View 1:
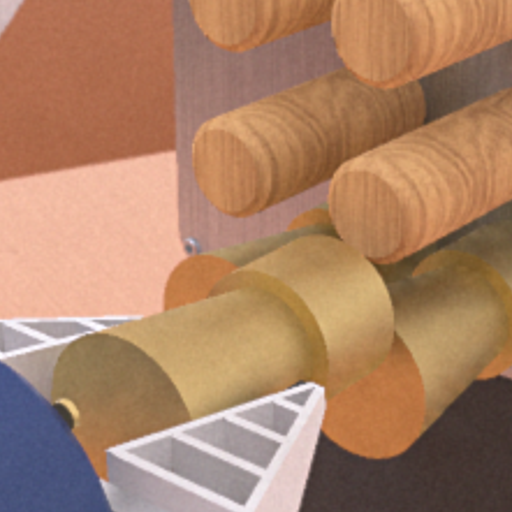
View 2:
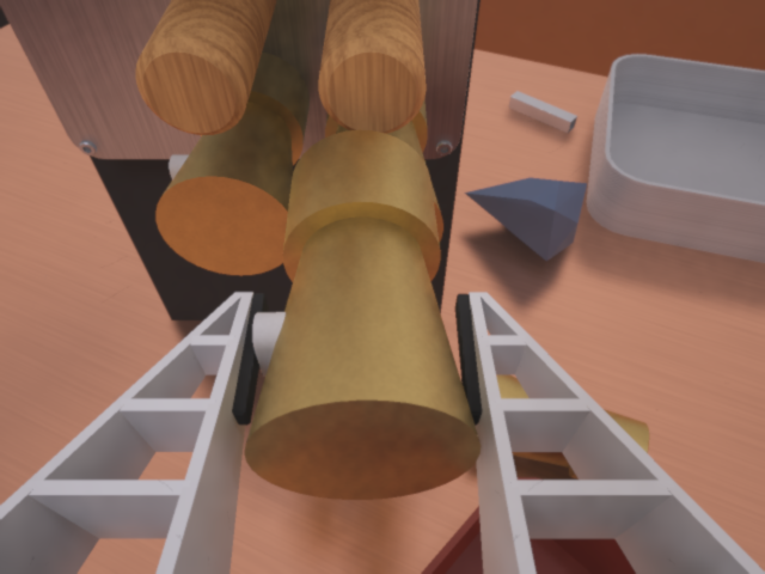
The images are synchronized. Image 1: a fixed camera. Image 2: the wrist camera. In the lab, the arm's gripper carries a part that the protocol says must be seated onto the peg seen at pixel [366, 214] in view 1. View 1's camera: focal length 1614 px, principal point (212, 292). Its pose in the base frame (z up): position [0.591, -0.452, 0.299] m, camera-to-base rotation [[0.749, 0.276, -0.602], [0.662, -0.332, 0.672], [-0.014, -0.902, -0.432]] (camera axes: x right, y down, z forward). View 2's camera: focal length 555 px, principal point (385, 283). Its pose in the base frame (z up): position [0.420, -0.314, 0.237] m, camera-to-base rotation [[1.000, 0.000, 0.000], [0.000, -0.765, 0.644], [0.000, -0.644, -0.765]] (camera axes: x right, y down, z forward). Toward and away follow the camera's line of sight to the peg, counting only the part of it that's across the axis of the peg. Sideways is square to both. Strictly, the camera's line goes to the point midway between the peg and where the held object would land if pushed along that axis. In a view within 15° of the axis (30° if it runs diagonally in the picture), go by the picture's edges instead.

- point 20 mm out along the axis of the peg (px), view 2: (370, 155)

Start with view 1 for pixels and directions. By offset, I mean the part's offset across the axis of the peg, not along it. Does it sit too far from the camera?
Yes.
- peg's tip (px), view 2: (372, 95)
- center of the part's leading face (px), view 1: (331, 307)
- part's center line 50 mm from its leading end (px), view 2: (363, 386)
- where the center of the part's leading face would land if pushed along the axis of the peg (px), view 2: (362, 167)
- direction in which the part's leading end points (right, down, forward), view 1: [0.64, -0.33, 0.70]
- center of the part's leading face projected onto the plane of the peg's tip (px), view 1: (353, 294)

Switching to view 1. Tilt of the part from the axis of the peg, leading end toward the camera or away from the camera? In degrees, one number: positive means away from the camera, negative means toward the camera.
2

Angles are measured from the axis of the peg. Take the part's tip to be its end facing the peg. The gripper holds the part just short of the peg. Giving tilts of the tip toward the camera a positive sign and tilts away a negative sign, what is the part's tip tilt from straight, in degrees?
-2°
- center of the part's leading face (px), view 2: (361, 188)
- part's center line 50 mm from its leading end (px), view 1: (168, 400)
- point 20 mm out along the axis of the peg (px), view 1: (303, 245)

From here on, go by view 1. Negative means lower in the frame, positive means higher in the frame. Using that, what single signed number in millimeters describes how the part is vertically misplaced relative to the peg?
-13.2 mm

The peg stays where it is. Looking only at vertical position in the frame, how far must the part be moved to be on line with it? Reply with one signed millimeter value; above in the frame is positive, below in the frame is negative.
+13.2 mm
